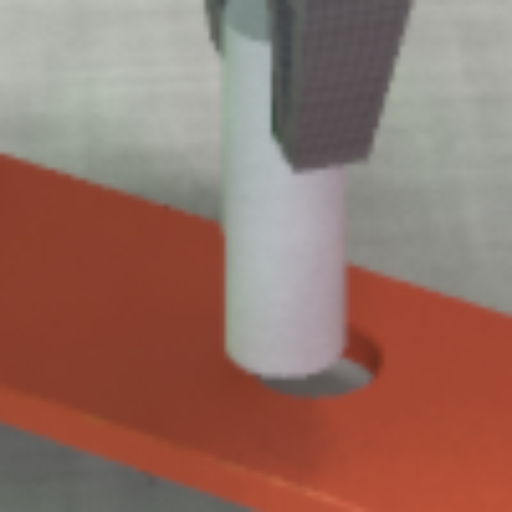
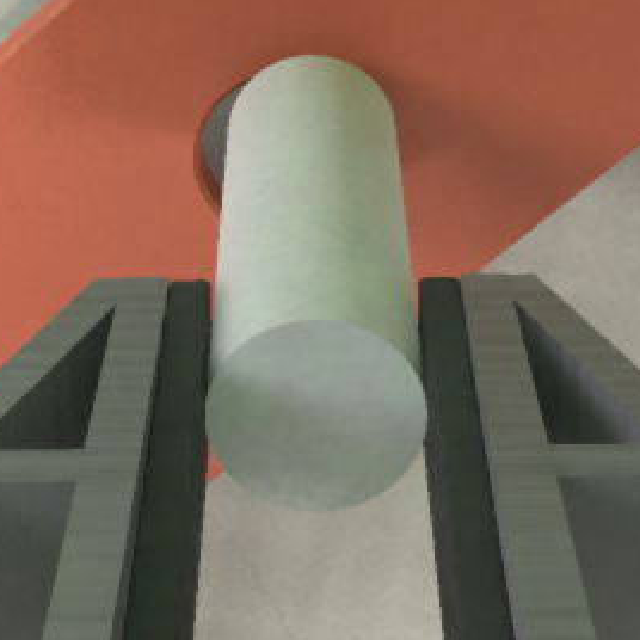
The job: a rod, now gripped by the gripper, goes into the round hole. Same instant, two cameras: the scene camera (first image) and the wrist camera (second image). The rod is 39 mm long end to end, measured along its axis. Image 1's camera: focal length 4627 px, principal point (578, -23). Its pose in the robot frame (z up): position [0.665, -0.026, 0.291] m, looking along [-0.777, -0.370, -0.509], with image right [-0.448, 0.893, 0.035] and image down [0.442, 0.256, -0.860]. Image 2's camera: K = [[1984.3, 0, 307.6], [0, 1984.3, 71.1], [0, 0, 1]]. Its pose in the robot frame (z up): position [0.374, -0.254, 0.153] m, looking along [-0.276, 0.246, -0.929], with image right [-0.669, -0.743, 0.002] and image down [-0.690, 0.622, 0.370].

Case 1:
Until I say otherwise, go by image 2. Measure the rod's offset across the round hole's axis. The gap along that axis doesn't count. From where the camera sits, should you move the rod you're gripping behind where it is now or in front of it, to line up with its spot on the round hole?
Behind
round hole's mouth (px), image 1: (315, 357)
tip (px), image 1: (284, 342)
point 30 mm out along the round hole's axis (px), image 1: (317, 106)
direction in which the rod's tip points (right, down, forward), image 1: [-0.03, 0.86, 0.51]
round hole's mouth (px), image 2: (287, 159)
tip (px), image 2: (311, 133)
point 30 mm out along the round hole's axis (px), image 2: (284, 365)
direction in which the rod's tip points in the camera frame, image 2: [0.00, -0.37, 0.93]
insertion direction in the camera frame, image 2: [0.00, -0.37, 0.93]
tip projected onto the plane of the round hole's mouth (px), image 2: (311, 126)
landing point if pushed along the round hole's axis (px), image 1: (284, 352)
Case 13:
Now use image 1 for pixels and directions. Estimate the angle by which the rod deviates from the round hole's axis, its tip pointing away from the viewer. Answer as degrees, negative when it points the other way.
0
